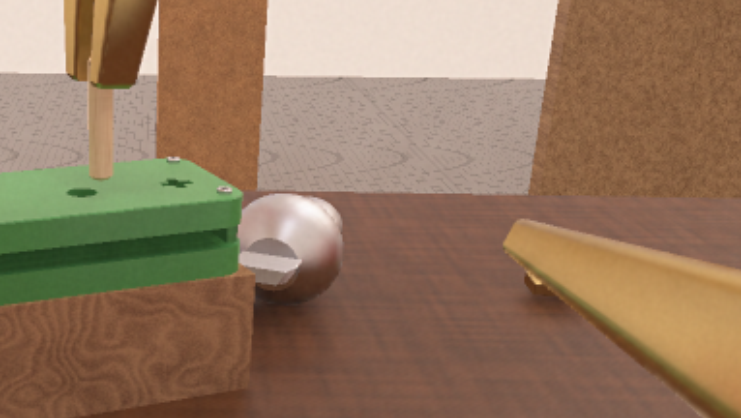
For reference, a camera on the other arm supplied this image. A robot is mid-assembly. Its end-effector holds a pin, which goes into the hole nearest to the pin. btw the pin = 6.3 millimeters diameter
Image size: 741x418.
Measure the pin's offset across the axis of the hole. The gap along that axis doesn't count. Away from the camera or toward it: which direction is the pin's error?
Toward the camera.

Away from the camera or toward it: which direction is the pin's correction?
Away from the camera.

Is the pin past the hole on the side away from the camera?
No

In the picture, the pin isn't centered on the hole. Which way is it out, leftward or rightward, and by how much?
Rightward, 5 mm

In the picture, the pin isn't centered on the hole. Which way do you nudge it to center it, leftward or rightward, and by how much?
Leftward, 5 mm

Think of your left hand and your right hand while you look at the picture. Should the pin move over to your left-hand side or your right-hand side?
It should move over to the left-hand side.
